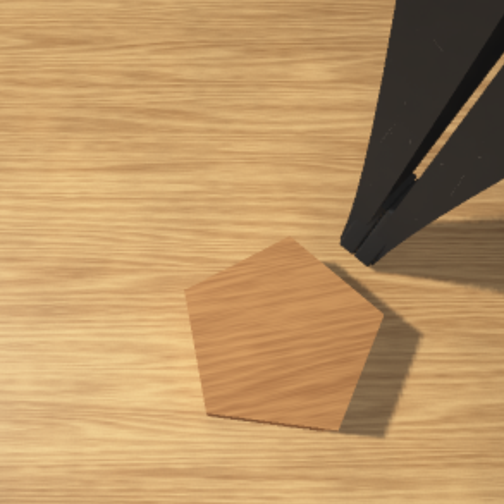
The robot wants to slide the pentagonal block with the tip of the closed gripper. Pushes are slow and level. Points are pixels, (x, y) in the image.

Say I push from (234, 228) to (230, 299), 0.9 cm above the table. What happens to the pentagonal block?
It slides, and turns counterclockwise by about 20° (seen from above).
